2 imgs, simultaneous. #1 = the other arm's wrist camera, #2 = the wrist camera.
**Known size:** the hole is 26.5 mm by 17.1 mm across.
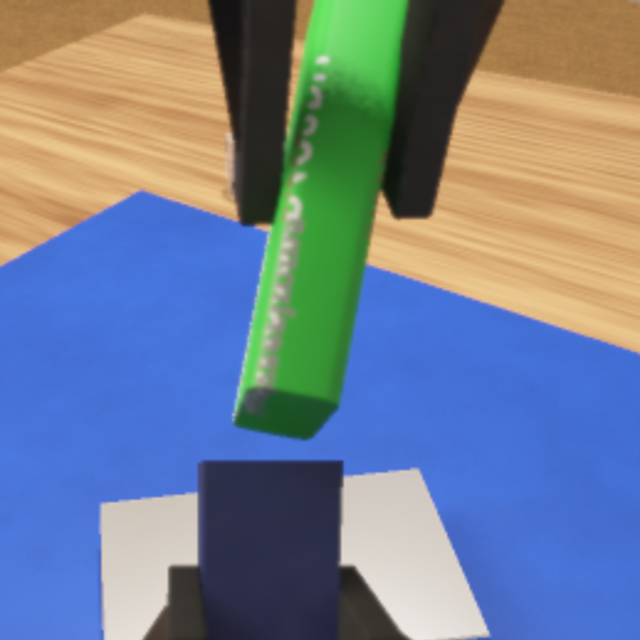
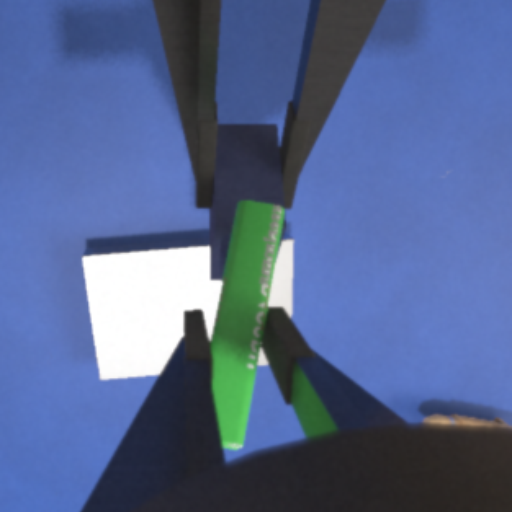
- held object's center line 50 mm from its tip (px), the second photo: (224, 392)

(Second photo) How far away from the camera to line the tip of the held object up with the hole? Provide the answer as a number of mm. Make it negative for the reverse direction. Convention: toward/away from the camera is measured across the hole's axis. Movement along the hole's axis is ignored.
25

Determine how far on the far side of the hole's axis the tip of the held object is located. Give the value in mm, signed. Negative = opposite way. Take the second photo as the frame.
-25
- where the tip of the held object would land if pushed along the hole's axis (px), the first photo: (280, 458)
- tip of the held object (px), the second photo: (257, 222)
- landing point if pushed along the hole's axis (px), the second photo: (256, 206)
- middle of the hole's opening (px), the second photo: (244, 256)

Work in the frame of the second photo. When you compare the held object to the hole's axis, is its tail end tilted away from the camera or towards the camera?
away

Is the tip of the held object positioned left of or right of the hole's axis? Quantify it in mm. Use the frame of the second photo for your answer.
right, 4 mm

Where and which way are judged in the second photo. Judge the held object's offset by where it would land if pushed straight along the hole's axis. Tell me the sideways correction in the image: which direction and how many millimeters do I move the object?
Left, 4 mm
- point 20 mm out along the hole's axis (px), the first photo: (264, 344)
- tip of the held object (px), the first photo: (281, 416)

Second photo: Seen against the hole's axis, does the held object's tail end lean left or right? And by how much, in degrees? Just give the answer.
left, 12.5°
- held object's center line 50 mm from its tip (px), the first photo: (345, 81)
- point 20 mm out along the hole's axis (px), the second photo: (247, 308)
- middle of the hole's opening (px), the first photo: (262, 461)

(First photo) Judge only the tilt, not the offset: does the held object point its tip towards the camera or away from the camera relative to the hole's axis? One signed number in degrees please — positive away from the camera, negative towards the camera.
-12.1

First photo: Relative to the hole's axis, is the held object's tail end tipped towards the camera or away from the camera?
away
